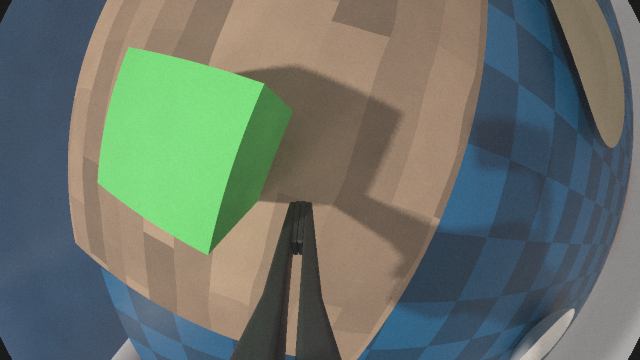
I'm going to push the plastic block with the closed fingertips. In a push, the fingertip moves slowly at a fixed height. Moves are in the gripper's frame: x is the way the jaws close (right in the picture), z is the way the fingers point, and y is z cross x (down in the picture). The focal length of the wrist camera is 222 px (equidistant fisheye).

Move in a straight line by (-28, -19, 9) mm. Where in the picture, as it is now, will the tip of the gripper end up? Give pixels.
(238, 160)

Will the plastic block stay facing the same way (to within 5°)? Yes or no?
Yes

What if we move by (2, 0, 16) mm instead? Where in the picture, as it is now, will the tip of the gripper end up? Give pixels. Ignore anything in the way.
(307, 185)

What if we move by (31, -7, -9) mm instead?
(378, 210)
